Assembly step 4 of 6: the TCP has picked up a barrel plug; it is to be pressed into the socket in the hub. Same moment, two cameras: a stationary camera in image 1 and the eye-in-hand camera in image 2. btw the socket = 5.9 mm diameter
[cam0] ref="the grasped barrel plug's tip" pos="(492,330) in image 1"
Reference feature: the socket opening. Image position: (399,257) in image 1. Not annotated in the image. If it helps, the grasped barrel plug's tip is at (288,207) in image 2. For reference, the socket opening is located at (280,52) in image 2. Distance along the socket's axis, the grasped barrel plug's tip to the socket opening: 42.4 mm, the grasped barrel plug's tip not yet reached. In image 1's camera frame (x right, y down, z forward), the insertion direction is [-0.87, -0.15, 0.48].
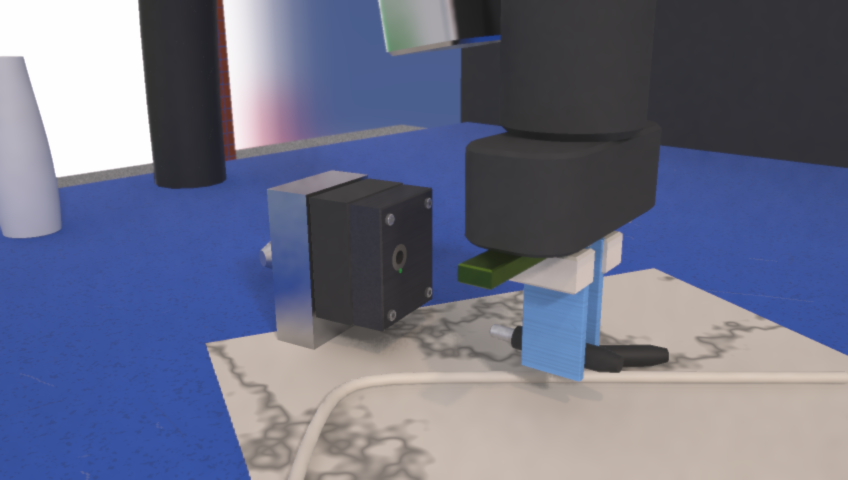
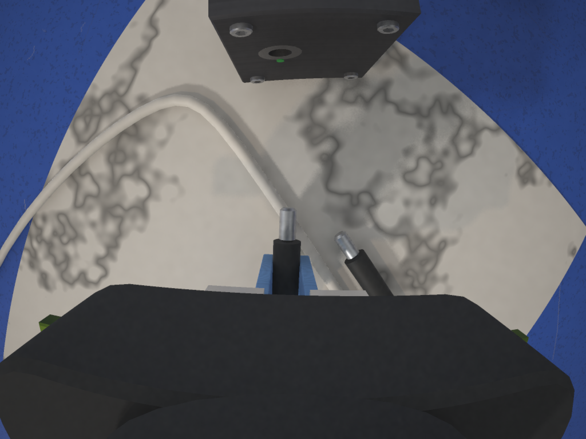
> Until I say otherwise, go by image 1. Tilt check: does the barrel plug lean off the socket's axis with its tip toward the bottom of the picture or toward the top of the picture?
Up
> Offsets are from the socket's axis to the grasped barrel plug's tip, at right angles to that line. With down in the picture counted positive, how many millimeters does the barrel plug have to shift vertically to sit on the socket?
-21 mm
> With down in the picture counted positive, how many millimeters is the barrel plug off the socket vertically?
21 mm
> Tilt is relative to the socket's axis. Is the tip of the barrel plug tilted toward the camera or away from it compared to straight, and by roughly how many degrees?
Away from the camera, 6°
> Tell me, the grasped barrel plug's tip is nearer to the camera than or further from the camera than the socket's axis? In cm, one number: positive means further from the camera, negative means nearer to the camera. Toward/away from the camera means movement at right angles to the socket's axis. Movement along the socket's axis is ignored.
0.9
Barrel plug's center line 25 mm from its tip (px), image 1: (549,345)
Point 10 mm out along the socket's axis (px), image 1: (420,261)
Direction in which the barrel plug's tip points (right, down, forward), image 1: [-0.81, -0.17, 0.56]
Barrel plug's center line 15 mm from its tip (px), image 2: (286,253)
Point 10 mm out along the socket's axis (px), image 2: (282,89)
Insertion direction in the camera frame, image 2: [-0.06, -0.98, -0.16]
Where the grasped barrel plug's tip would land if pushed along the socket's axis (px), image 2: (280,76)
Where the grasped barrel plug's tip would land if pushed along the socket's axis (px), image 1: (399,309)
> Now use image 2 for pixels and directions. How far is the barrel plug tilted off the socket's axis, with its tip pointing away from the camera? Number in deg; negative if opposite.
0
